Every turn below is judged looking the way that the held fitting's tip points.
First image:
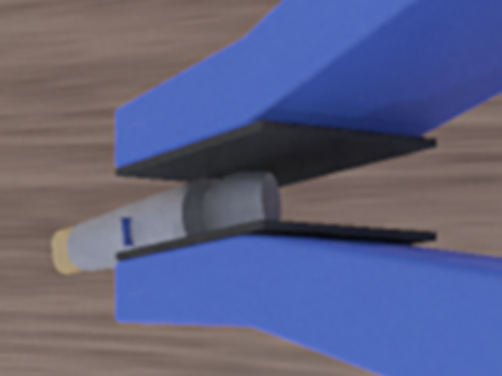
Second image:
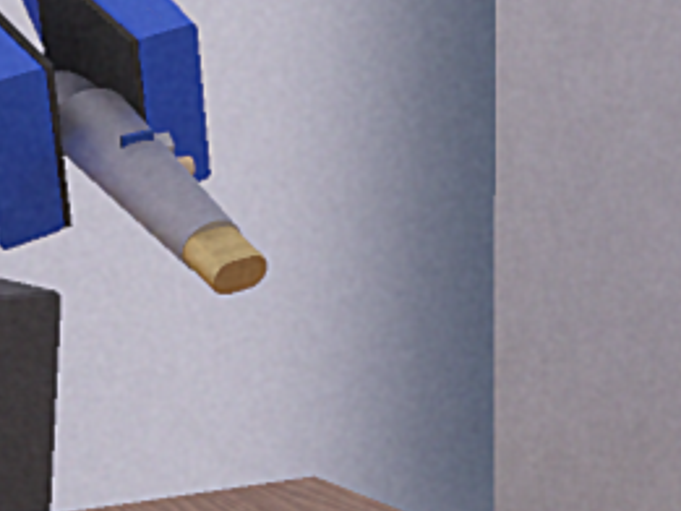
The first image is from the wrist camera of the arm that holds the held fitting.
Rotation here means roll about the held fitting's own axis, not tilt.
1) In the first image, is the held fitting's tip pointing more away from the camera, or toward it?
Away

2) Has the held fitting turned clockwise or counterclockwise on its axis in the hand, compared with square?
Counterclockwise
